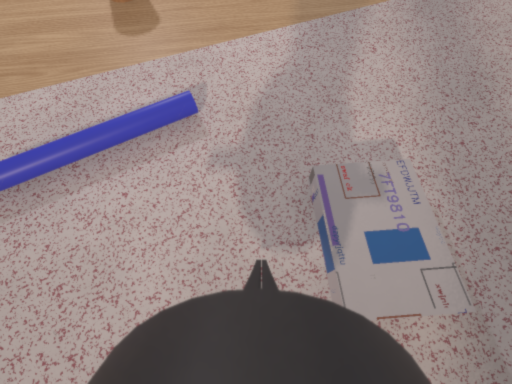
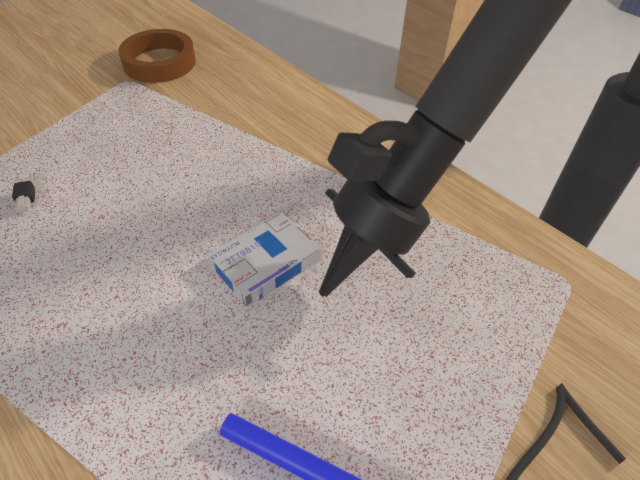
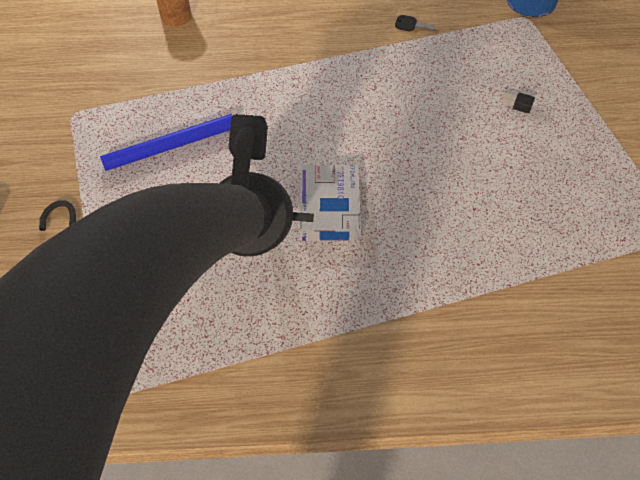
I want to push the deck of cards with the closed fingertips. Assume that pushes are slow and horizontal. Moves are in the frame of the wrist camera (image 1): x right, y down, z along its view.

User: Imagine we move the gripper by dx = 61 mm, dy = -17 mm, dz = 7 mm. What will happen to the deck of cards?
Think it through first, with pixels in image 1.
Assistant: The push goes from (261, 265) to (367, 232).
In image 1, it goes mostly right.
The center of mass is at (376, 232).
The push's line passes through the center of mass.
Pushing right, through the center of mass, slides it with almost no turn.
Answer: It slides along with almost no turn.
